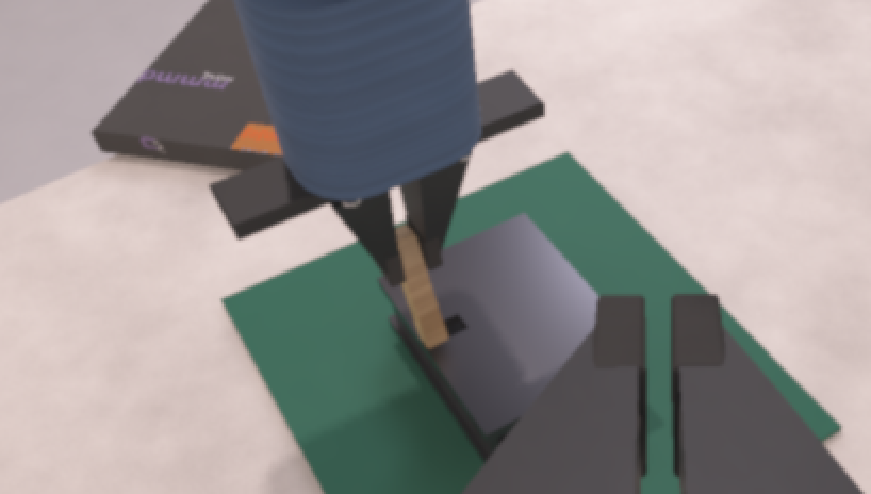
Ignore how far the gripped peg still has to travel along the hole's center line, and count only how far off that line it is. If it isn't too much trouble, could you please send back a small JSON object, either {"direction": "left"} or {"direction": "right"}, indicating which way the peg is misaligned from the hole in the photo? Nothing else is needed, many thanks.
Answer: {"direction": "left"}
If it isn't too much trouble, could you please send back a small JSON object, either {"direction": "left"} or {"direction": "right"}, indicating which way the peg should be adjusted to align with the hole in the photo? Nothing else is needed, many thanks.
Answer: {"direction": "right"}
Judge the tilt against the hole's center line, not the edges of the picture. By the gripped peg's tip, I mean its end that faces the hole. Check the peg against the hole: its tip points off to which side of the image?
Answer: Right
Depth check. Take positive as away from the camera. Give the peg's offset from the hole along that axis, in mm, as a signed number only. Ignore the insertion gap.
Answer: -6.2
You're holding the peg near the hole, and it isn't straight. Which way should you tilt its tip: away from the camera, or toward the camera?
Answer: away
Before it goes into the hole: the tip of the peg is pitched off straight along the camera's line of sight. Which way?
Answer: Toward the lens
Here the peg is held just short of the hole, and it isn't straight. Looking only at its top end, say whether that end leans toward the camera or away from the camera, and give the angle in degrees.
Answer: Away from the camera, 10°
